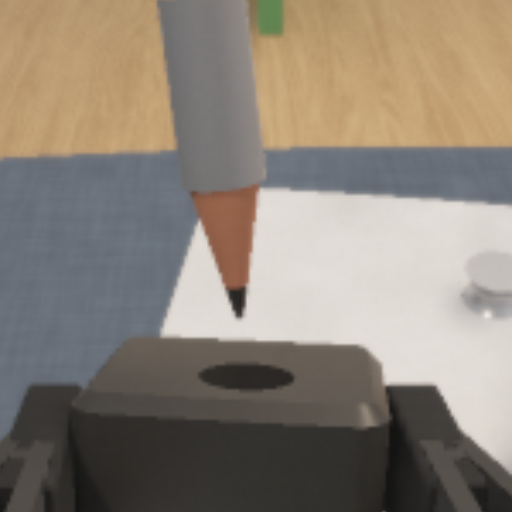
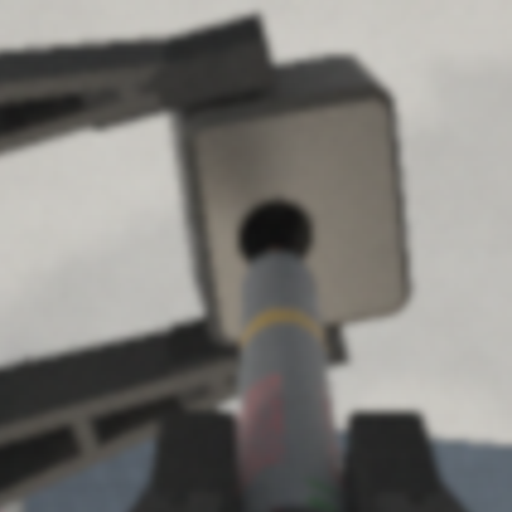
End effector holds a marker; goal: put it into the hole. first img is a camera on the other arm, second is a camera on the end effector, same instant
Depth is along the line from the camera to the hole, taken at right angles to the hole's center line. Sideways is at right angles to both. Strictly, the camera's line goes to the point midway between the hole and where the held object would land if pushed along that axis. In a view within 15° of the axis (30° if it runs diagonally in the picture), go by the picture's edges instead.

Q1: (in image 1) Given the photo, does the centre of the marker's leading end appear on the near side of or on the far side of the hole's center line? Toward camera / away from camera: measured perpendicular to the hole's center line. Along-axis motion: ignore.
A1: near side
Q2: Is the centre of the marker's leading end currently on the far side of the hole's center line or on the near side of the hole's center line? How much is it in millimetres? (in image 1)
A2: 1.4 mm to the near side
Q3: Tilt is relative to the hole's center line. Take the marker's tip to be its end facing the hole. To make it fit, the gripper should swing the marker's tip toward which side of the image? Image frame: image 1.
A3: Left
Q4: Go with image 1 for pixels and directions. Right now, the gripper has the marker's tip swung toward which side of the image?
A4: Right
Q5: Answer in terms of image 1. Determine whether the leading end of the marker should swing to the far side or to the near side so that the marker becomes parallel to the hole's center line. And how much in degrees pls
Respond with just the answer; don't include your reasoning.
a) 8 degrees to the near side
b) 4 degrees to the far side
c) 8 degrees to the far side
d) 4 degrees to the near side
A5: a
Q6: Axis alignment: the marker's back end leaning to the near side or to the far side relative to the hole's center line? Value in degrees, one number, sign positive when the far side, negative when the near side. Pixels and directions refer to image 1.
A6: -8
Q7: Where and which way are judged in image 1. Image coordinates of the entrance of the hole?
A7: [246, 376]
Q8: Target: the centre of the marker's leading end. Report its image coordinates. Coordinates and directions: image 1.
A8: [239, 317]
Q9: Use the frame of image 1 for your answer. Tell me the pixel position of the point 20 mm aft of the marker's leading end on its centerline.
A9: [223, 179]
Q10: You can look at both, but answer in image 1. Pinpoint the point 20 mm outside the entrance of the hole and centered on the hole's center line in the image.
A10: [250, 239]
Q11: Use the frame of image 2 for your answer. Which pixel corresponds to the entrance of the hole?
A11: [275, 236]
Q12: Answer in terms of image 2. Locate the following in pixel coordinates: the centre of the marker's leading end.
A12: [276, 252]
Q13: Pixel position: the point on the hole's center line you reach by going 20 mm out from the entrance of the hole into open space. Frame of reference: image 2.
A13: [298, 282]
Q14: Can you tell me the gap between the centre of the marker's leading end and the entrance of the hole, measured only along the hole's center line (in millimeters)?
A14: 9.0
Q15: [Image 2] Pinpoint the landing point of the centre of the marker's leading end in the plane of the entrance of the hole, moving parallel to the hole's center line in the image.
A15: [266, 232]
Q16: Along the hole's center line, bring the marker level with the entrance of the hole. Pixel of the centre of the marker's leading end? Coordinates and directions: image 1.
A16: [238, 378]
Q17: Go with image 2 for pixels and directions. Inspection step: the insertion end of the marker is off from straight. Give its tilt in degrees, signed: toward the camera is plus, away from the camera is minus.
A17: -9°
